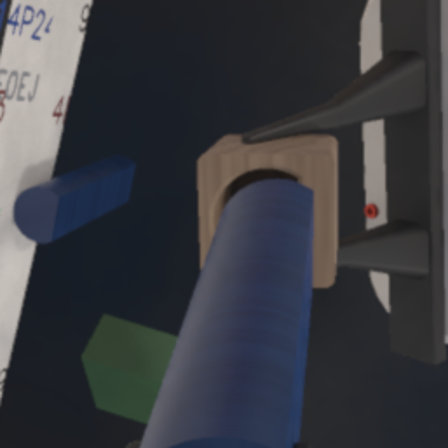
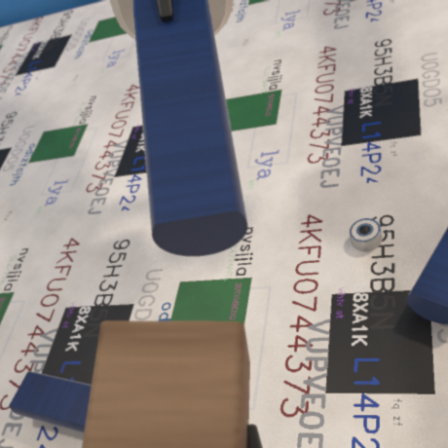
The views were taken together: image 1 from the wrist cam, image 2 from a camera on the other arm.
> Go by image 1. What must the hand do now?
Swing the held part's tail end 10 deg up in the image, pivoting on its leading end. Shift the held part 0.0049 m left and 0.0031 m down in the image. Then slide it straight in.
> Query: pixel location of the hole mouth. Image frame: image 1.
[267, 222]
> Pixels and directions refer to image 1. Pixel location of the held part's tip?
[278, 236]
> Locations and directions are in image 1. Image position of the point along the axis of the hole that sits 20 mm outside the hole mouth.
[258, 241]
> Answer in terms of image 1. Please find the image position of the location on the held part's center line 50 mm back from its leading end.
[254, 364]
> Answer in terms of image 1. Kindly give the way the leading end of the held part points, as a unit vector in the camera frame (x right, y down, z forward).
[0.02, -0.38, 0.92]
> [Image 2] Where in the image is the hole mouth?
[182, 345]
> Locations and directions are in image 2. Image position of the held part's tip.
[200, 232]
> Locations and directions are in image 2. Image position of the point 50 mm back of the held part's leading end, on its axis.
[181, 89]
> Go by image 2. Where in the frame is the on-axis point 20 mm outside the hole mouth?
[188, 271]
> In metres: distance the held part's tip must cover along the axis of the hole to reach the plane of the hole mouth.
0.0288 m
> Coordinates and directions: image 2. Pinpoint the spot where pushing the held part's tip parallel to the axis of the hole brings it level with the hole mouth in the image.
[192, 338]
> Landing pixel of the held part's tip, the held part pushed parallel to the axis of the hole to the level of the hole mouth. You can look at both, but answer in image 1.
[288, 208]
